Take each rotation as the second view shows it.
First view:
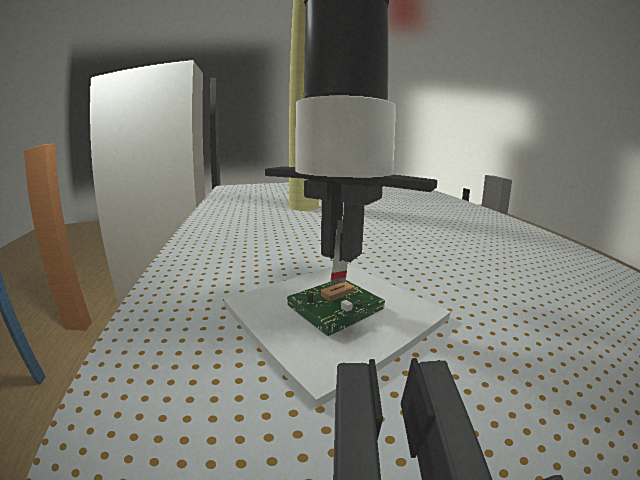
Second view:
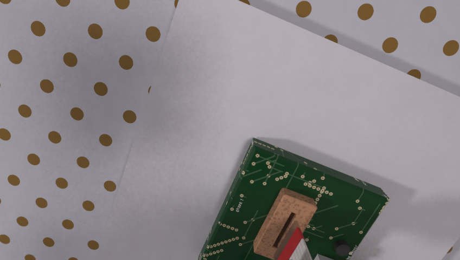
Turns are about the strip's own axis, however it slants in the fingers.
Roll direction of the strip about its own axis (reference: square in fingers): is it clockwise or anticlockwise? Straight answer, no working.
Clockwise

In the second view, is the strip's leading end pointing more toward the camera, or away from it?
Away

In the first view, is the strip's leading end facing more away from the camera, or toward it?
Away

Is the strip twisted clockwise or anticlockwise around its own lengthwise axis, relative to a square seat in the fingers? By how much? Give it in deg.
Clockwise, 25°
